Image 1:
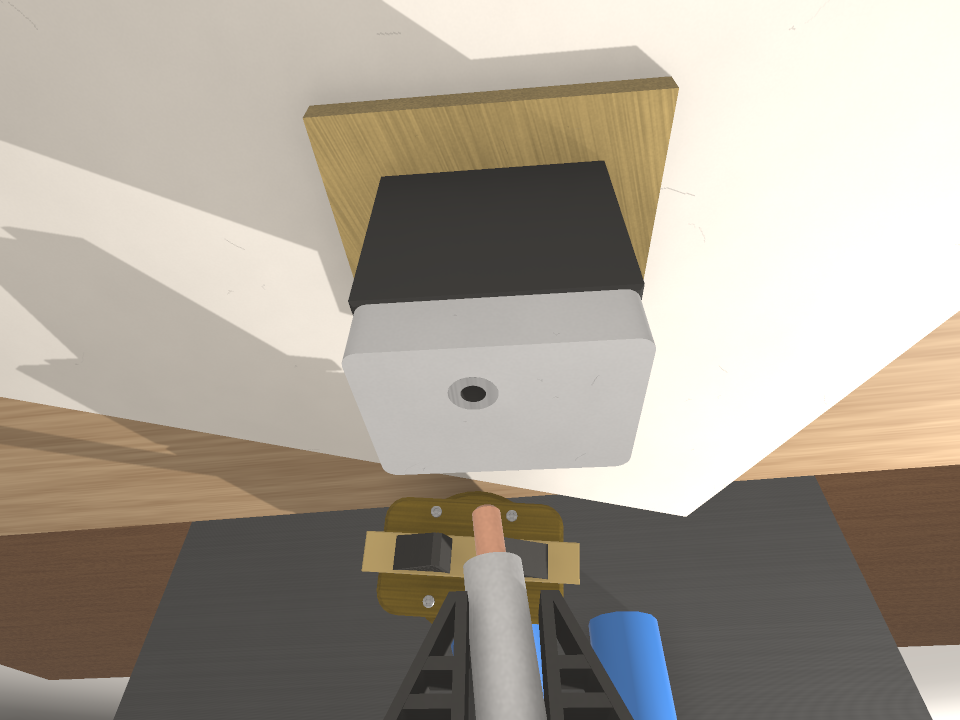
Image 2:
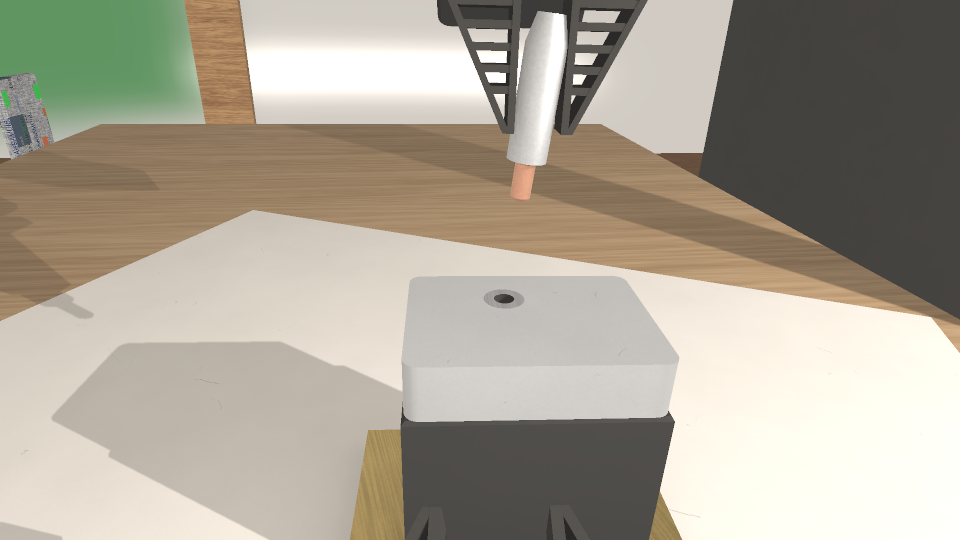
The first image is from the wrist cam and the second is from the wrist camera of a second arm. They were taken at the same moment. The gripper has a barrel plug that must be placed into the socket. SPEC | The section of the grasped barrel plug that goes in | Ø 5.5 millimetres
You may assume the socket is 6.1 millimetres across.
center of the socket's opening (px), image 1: (473, 393)
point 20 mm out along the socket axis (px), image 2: (507, 235)
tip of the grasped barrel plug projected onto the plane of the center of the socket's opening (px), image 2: (513, 296)
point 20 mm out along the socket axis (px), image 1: (472, 467)
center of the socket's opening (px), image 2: (504, 298)
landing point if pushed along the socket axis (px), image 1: (485, 390)

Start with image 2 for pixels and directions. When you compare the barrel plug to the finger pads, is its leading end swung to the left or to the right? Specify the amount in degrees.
left, 6°
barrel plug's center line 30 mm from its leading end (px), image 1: (506, 683)

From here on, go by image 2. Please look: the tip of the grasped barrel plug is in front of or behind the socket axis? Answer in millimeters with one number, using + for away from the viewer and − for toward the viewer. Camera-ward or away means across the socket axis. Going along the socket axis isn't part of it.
+1.5
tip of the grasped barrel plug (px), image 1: (485, 509)

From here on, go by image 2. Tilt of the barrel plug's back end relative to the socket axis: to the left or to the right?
right
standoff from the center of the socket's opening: 30.3 mm
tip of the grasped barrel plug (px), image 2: (519, 199)
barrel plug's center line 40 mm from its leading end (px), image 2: (546, 44)

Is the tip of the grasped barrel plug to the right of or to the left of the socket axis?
right

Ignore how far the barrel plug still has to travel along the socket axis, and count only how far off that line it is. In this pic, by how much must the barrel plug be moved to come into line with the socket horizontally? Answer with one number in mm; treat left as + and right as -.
+2.7 mm
